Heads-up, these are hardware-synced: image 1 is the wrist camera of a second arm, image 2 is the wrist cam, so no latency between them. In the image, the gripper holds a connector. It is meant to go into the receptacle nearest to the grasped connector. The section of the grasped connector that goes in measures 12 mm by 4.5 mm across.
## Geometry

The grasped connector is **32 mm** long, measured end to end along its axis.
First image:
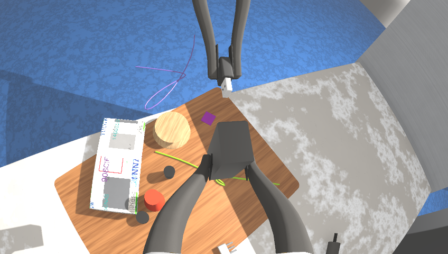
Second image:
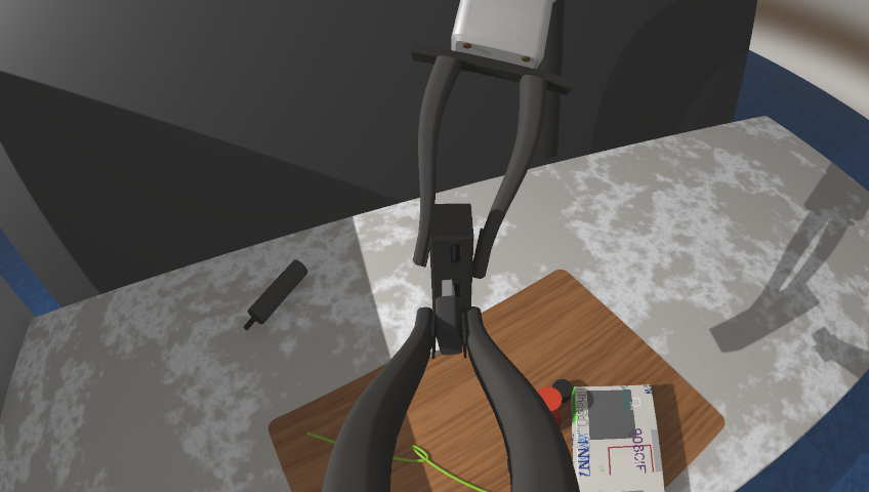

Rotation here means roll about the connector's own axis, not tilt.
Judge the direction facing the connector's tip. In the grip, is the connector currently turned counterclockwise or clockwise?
Clockwise
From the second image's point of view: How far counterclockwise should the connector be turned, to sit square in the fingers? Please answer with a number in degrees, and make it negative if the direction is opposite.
-8
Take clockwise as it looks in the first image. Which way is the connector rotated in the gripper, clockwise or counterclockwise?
Clockwise
